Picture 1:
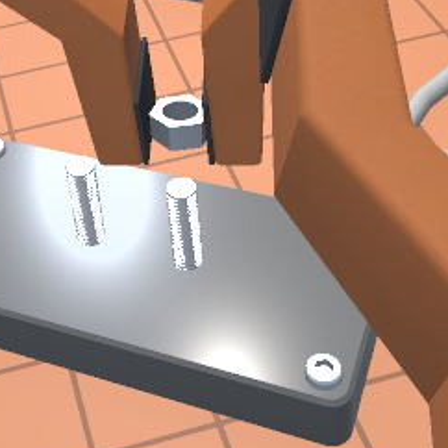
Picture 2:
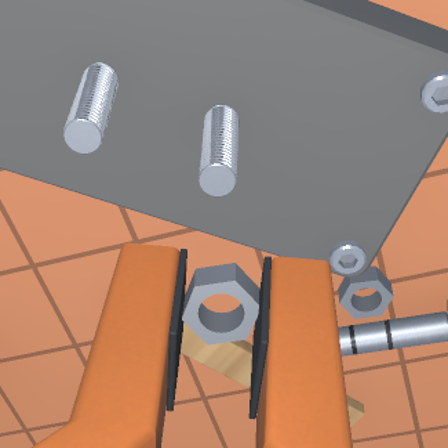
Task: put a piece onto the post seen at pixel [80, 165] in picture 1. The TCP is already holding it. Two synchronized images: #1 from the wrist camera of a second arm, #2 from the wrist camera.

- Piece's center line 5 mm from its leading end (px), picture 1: [180, 111]
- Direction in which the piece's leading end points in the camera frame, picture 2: [0.04, -0.56, 0.83]
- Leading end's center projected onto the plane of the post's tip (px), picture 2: [225, 218]
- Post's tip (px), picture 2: [82, 137]
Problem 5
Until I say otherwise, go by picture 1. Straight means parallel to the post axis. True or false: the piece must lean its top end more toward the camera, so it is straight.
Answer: True
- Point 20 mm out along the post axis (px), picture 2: [58, 212]
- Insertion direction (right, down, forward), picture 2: [0.06, -0.66, 0.75]
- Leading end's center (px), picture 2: [221, 293]
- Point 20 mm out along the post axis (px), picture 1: [67, 86]
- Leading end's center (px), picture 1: [181, 135]
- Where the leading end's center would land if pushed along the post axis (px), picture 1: [188, 212]
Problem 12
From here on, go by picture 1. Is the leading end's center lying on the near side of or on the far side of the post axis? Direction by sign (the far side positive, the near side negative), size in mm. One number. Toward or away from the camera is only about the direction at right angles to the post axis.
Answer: -16.4
